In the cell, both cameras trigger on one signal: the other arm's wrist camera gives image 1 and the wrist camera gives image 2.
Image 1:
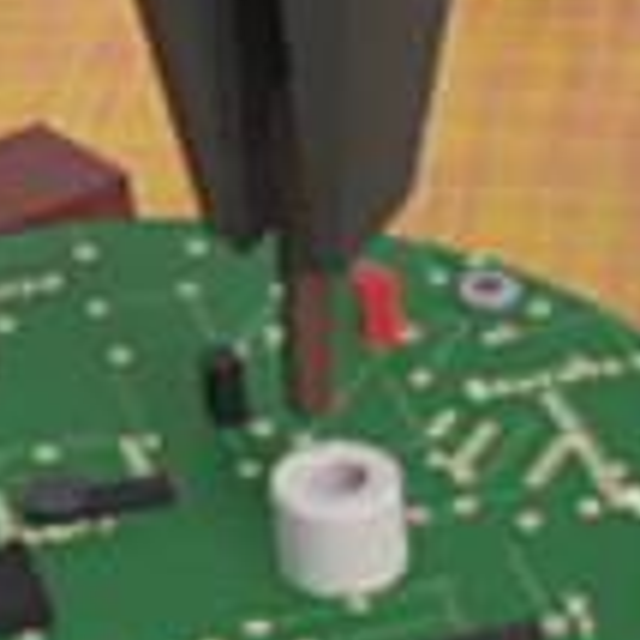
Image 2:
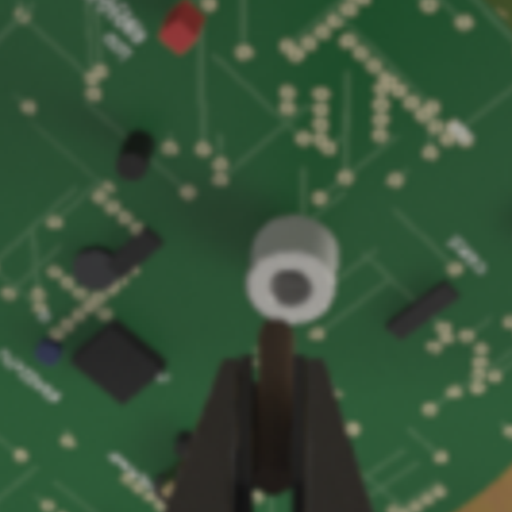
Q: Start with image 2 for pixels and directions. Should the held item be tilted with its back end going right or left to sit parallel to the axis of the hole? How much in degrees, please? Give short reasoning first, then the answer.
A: Leading end at [276, 324]
20 mm back along its center line: [274, 425]
If it were straight, that would be at [260, 421]
The difference has a component of 14.2 px right
At about 8.66 px/mm, that's 14.2 / 8.66 = 1.6 mm
Its back end leans asin(1.6 / 20) = 5° that way, so its leading end points left
Answer: 5 degrees left

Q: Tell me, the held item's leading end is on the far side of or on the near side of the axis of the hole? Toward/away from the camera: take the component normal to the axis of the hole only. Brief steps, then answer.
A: Image 2: leading end at [276, 324], hole at [289, 288]
Image 1: leading end at [310, 415], hole at [335, 476]
Let g be the gap along the axis, d the offset away from image 2's camera, and s the offset to the right in image 2
s ≈ -0.9 mm
In image 2 it looks 4.8 mm out along the axis: 0.55 g + 0.84 d = 4.8
In image 1 it looks 5.2 mm out along the axis: 0.82 g - 0.44 d - 0.35 s = 5.2
Solving: g = 6.7 mm, d = 1.3 mm
Answer: far side

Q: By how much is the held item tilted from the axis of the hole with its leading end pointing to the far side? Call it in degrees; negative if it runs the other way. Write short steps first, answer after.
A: Leading end at [276, 324]
20 mm back along its center line: [274, 425]
If it were straight, that would be at [260, 421]
The difference has a component of 1.8 px to the far side
At about 6.8 px/mm, that's 1.8 / 6.8 = 0.3 mm
Its back end leans asin(0.3 / 20) = 1° that way, so its leading end points to the near side
Answer: -1
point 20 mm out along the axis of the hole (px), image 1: [312, 270]
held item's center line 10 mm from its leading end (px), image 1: [305, 315]
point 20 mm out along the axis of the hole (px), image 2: [274, 380]
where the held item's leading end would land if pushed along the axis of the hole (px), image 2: [281, 295]
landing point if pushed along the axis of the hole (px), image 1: [317, 480]
